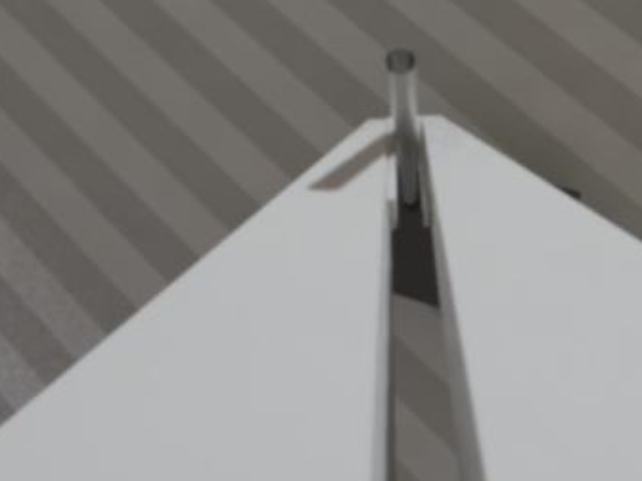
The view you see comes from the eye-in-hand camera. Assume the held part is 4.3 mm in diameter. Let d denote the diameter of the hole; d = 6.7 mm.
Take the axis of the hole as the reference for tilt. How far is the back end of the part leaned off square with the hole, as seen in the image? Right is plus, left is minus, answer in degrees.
6°
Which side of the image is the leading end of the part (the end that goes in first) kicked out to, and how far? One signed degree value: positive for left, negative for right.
6°
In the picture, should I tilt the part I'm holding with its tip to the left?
No
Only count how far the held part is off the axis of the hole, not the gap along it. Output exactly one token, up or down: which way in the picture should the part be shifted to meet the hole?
down
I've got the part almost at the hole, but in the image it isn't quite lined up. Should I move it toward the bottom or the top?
bottom
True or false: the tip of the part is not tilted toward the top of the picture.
True
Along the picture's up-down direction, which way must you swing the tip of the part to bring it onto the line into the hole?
Upward
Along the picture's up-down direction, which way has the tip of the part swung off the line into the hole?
Downward
